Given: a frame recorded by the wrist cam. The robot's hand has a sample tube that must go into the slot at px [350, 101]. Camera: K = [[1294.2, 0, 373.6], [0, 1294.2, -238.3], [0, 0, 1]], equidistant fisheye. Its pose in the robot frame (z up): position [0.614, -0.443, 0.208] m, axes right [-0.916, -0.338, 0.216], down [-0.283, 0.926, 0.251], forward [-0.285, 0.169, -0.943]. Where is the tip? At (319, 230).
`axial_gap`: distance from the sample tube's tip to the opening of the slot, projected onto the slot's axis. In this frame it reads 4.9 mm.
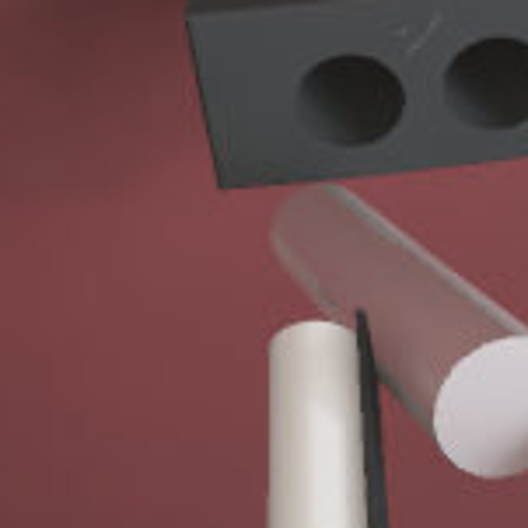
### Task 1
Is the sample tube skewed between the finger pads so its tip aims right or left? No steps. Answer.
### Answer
Left
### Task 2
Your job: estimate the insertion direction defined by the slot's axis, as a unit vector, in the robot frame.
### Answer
[-0.17, -0.08, -0.98]
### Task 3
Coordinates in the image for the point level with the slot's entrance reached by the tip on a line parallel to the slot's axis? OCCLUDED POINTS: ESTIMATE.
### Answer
(319, 209)
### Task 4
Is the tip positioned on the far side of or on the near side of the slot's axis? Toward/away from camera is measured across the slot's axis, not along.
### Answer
Far side
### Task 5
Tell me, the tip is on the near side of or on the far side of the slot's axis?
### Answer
Far side
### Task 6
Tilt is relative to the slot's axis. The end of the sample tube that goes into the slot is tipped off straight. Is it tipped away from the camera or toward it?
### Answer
away
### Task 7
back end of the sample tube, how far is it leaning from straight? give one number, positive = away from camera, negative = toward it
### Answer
-22°
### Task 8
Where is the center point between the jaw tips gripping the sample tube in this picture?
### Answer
(457, 329)
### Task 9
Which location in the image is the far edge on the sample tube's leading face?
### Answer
(324, 272)
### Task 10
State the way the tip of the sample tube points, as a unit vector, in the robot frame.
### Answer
[-0.04, 0.35, -0.94]
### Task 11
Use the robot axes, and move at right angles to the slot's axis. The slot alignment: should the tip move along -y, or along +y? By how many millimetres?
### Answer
18.0 mm -y
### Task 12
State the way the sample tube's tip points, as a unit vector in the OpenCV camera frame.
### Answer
[-0.29, 0.10, 0.95]
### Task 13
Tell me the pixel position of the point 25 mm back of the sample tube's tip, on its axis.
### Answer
(372, 282)
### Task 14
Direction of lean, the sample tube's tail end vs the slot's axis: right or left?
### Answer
Right
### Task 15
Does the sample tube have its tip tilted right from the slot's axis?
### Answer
No
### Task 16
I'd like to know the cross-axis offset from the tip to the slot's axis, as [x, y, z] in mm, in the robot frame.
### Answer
[2.1, -18.0, 1.2]
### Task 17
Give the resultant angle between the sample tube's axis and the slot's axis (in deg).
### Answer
26
